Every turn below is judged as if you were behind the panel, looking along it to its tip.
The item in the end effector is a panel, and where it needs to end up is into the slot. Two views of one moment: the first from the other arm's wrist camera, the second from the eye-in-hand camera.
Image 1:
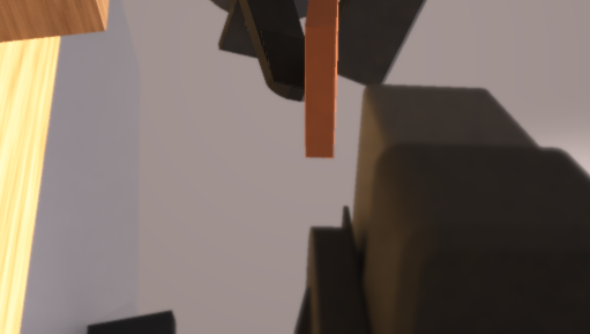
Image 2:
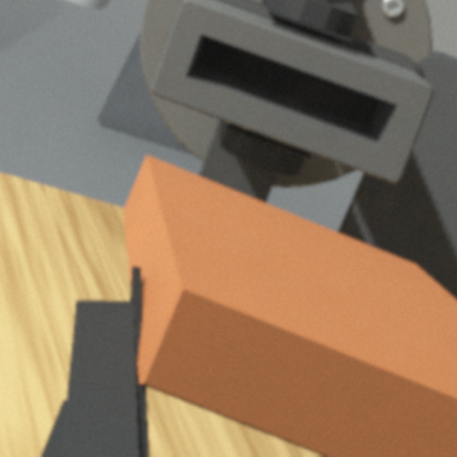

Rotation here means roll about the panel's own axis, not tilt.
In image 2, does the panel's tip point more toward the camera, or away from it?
away
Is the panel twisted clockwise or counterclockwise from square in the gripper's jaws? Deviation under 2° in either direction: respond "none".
clockwise
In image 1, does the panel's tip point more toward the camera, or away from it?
toward
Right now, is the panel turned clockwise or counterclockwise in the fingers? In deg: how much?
20° clockwise
